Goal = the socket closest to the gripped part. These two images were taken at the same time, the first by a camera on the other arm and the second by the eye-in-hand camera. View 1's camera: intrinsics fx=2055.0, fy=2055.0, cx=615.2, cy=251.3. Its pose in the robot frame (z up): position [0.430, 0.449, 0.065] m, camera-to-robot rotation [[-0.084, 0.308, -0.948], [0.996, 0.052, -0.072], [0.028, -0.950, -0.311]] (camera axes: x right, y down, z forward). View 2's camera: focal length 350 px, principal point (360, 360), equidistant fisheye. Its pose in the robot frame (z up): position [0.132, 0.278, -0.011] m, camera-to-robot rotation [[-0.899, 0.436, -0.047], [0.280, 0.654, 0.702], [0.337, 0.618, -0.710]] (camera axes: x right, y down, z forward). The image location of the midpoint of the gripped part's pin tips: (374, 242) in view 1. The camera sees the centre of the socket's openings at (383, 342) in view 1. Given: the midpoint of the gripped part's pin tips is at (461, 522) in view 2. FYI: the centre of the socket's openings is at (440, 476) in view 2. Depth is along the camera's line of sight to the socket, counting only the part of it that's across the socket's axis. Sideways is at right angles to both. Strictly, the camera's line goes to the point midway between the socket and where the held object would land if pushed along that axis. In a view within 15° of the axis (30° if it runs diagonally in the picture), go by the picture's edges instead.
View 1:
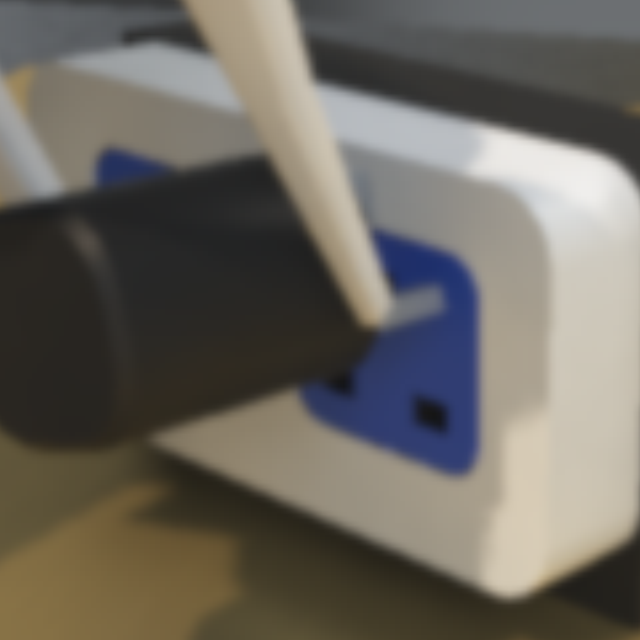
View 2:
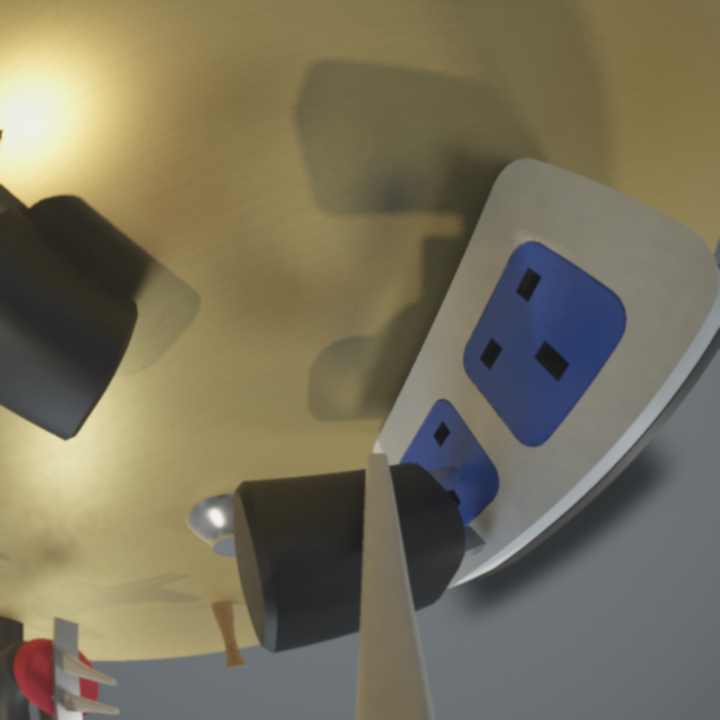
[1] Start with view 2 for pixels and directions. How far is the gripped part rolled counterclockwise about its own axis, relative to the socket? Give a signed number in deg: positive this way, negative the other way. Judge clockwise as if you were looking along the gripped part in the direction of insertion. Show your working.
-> Across its leading end, its midline runs from (440, 499) to (484, 547)
Matched to the socket, that would run from (444, 492) to (479, 552)
So it's rolled about 16° counterclockwise
Answer: 16
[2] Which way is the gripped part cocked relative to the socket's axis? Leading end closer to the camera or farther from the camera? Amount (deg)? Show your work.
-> Leading end at (461, 522)
50 mm back along its center line: (304, 563)
If it were straight, that would be at (302, 561)
The difference has a component of 1.3 px closer to the camera
At about 1.1 px/mm, that's 1.3 / 1.1 = 1.2 mm
Its tail end leans asin(1.2 / 50) = 1° that way, so its leading end points farther from the camera
Answer: Farther, 1°
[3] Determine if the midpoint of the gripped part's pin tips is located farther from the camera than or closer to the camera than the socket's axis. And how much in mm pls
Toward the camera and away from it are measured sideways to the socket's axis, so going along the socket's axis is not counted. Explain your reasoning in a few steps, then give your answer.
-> View 2: leading end at (461, 522), socket at (440, 476)
View 1: leading end at (374, 242), socket at (383, 342)
Let g be the gap along the axis, d the offset away from view 2's camera, and s the offset downward in view 2
s ≈ 16.1 mm
In view 2 it looks -4.0 mm out along the axis: 0.79 g + 0.61 d - 0.05 s = -4.0
In view 1 it looks -4.0 mm out along the axis: 0.76 g - 0.4 d - 0.5 s = -4.0
Solving: g = 1.5 mm, d = -7.2 mm
Answer: Closer, 7.2 mm
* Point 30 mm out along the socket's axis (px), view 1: (240, 392)
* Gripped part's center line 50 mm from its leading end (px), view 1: (114, 310)
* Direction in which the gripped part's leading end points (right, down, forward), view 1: [0.66, -0.20, 0.73]
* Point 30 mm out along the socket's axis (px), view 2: (358, 491)
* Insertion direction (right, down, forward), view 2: [0.90, 0.02, 0.44]
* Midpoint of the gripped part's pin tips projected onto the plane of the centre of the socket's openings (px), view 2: (465, 520)
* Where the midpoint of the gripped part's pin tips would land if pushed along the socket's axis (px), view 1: (381, 239)
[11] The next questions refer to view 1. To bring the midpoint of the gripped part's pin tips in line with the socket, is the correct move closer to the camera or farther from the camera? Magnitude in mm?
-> Farther, 7.6 mm
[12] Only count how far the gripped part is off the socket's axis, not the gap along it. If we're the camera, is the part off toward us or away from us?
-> toward us
